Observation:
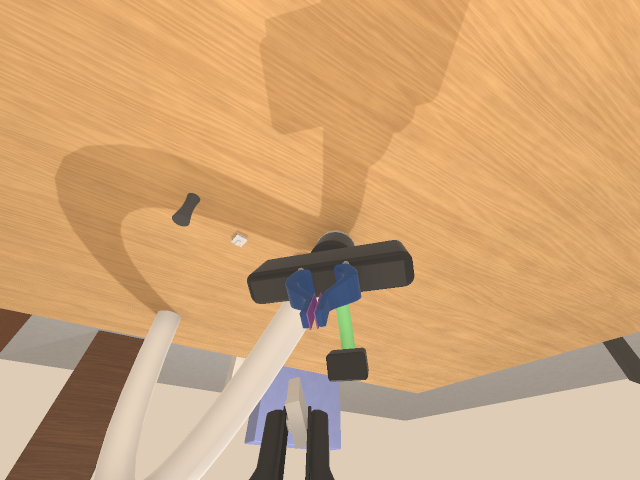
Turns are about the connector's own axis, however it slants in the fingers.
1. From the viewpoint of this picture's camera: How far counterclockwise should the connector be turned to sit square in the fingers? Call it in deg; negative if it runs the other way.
-13
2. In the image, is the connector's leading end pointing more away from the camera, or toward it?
Away
